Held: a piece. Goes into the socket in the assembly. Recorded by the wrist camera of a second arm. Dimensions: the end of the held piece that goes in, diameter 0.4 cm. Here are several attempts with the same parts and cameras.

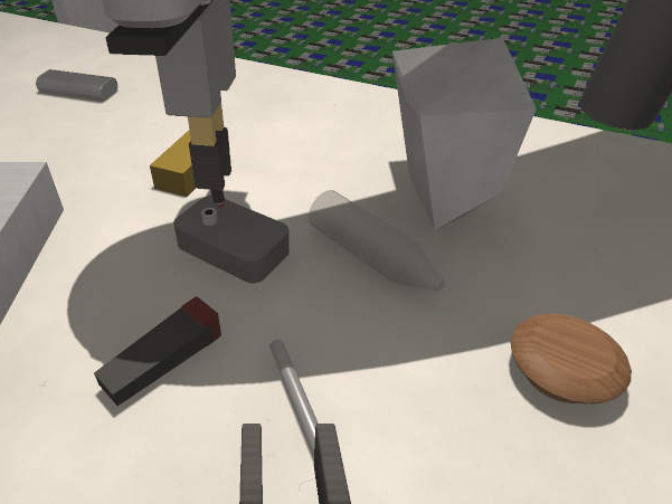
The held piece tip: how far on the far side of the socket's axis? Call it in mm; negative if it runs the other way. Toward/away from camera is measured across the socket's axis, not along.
+1
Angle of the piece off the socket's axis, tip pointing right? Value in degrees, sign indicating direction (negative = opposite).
+4
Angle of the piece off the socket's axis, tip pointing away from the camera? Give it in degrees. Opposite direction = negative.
+7
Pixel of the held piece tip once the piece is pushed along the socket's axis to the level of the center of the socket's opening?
(220,209)
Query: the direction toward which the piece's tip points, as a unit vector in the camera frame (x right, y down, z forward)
[0.12, 0.66, 0.74]
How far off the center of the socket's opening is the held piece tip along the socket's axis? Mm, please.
2 mm

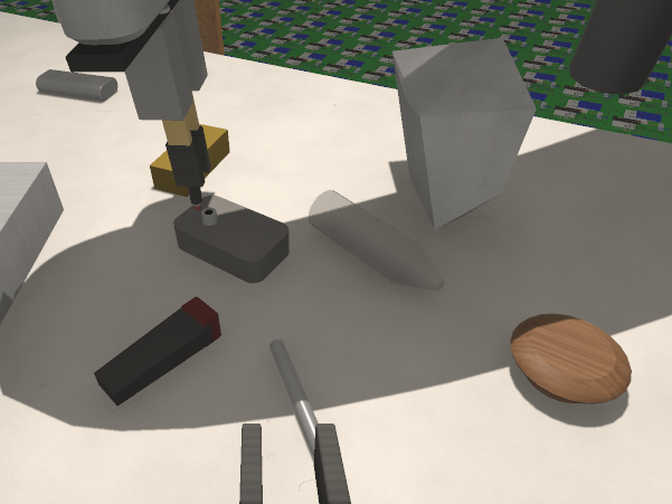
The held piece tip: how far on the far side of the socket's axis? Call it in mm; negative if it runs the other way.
+4
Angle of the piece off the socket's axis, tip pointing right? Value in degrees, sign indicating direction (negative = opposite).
-1
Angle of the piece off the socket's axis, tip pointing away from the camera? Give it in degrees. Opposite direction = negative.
0
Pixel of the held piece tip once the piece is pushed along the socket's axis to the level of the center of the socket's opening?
(197,208)
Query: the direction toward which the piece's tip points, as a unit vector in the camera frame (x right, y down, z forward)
[0.04, 0.76, 0.64]
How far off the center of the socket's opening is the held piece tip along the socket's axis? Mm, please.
0 mm

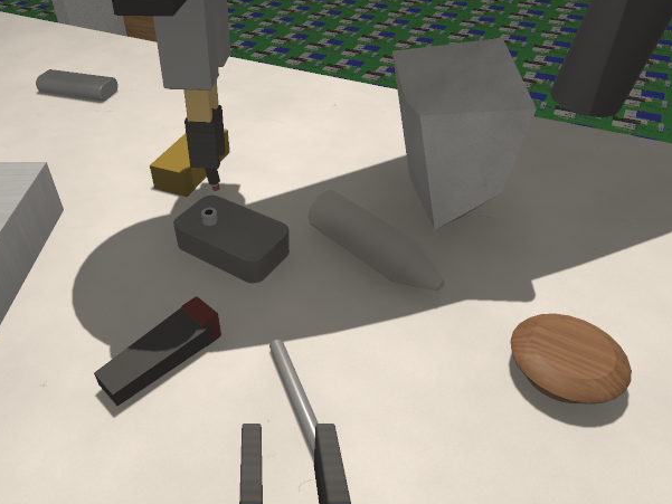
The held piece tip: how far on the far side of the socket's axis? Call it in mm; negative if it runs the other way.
+5
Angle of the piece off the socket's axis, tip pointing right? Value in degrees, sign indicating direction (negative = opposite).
+6
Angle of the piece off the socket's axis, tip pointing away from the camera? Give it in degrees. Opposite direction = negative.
+3
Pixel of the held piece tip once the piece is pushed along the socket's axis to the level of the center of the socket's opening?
(218,205)
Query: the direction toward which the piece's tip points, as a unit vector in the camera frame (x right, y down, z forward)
[0.16, 0.70, 0.70]
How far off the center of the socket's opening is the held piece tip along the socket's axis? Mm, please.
11 mm

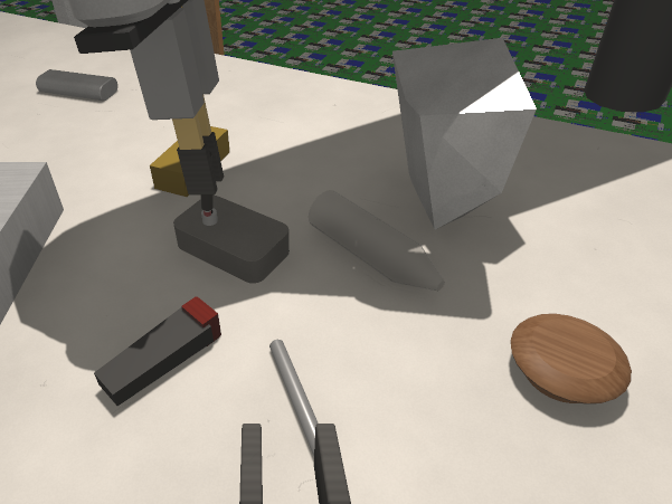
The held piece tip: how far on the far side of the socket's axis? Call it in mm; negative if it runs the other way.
-2
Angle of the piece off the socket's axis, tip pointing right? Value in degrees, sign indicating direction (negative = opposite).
-5
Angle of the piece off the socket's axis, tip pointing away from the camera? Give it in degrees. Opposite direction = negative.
+5
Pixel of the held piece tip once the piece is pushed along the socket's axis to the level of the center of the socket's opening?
(207,214)
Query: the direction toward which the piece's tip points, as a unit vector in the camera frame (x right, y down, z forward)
[-0.03, 0.71, 0.70]
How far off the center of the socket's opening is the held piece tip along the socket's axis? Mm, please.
0 mm

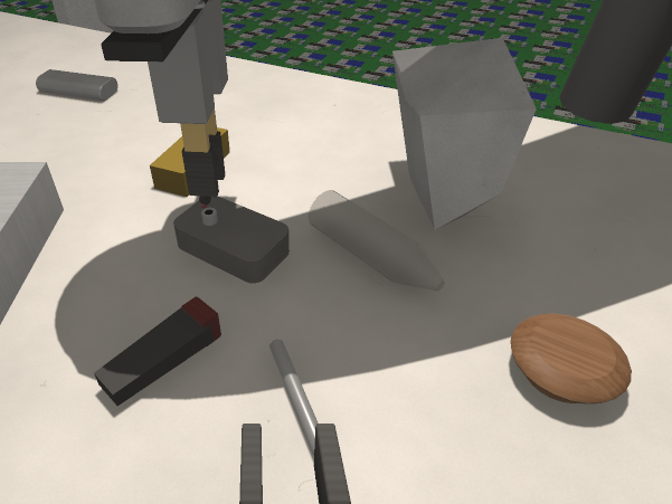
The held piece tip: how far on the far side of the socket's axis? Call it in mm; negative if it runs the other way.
+2
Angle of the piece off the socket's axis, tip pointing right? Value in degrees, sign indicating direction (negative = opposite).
-11
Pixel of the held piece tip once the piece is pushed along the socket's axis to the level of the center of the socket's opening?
(204,210)
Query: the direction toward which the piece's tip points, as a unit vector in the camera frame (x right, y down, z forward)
[-0.18, 0.52, 0.83]
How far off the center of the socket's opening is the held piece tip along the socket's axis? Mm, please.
3 mm

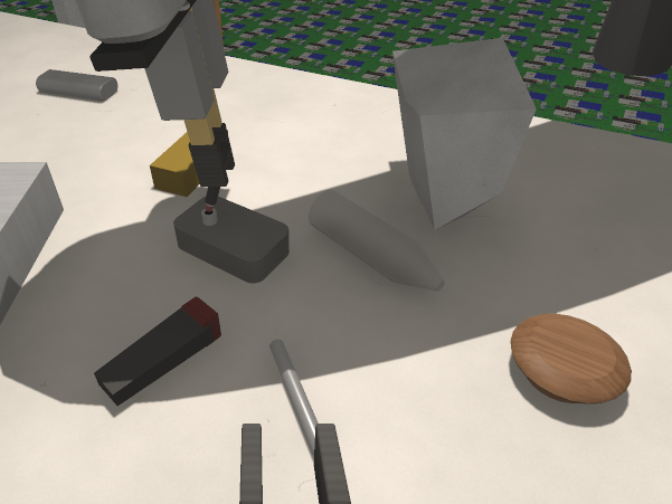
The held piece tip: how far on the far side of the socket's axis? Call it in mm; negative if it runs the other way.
+1
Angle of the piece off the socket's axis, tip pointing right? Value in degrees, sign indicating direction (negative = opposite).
-19
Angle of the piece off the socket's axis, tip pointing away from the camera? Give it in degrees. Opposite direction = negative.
-3
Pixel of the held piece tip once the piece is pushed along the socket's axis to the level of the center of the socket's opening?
(208,210)
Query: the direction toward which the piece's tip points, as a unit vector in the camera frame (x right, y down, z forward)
[-0.25, 0.80, 0.55]
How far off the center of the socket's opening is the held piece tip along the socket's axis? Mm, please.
1 mm

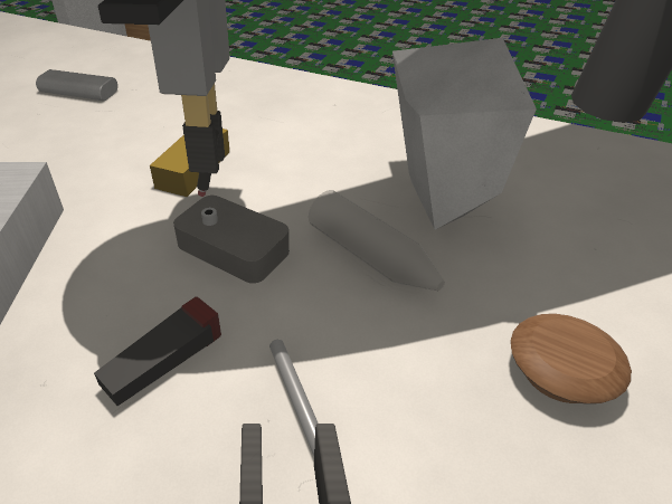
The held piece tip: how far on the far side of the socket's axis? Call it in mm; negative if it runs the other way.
+2
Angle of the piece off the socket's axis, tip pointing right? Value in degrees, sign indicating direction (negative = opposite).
-14
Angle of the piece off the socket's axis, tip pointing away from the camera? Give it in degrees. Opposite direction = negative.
+6
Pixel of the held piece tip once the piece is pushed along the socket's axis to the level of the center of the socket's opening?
(204,210)
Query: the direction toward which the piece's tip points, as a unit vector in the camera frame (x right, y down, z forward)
[-0.20, 0.70, 0.69]
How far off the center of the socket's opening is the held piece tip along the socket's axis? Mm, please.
11 mm

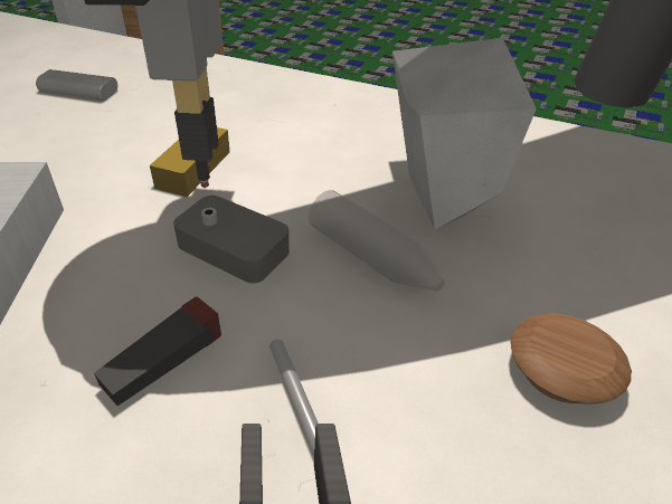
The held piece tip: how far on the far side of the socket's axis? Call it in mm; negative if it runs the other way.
0
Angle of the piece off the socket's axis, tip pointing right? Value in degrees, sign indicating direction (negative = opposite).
0
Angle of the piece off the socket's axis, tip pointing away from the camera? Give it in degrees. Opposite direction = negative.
0
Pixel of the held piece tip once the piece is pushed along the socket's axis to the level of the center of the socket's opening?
(208,212)
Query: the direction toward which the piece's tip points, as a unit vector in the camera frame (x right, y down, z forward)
[0.06, 0.76, 0.65]
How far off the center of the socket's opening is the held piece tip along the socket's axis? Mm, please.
17 mm
